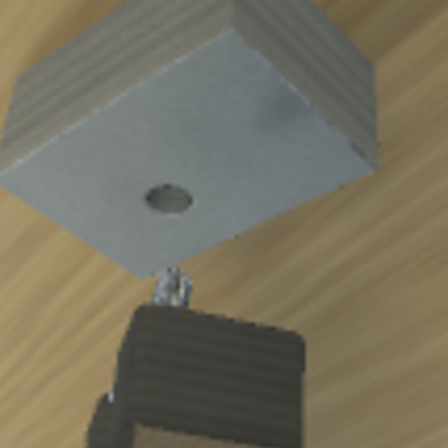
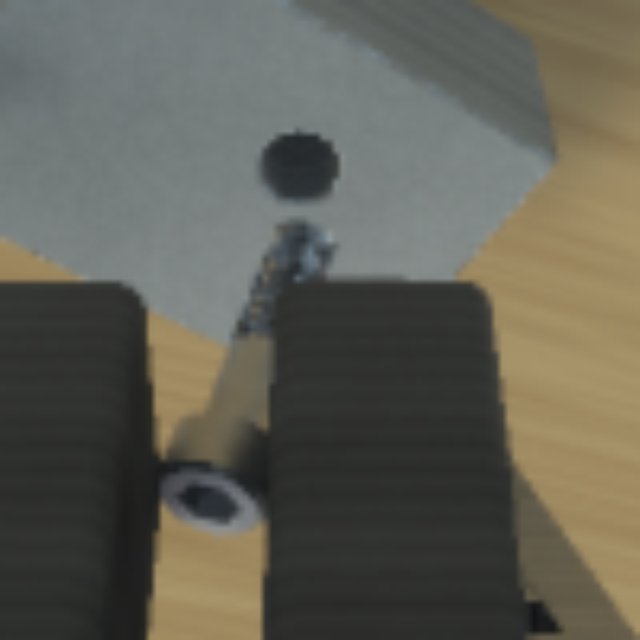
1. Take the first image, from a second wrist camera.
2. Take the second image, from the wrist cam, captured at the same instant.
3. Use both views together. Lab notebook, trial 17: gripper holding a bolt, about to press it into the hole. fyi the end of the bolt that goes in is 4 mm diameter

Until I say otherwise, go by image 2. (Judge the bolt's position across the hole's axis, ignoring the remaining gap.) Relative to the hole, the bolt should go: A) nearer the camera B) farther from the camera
B

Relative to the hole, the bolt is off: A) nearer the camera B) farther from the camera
A

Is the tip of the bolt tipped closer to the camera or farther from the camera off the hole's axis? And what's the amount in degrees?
Closer, 11°

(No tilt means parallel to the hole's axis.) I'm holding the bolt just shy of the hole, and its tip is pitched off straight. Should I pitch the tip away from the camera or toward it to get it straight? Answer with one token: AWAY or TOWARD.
AWAY

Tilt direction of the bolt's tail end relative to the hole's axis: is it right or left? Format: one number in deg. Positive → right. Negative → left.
-14

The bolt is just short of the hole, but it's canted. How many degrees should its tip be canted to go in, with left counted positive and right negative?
+14°
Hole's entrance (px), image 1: (169, 201)
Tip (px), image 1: (175, 281)
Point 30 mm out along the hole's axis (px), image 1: (146, 433)
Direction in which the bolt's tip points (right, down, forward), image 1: [0.09, -0.70, 0.71]
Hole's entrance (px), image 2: (299, 168)
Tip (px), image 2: (303, 241)
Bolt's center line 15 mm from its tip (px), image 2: (232, 436)
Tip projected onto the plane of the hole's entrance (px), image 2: (305, 146)
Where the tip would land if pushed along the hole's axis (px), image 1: (183, 206)
